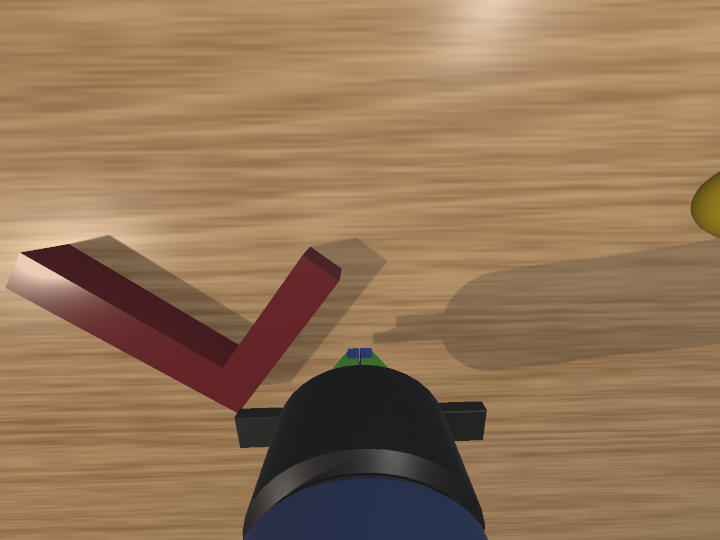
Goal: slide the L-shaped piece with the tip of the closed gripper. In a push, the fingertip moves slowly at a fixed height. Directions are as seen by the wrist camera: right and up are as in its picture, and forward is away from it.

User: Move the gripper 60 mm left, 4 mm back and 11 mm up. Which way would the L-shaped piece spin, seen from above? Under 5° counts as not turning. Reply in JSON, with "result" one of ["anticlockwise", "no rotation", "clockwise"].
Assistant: {"result": "no rotation"}

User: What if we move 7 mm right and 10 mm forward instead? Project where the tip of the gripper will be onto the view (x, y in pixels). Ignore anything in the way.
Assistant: [370, 348]

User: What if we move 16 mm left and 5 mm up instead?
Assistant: [334, 346]

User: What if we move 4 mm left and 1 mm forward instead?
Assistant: [353, 352]
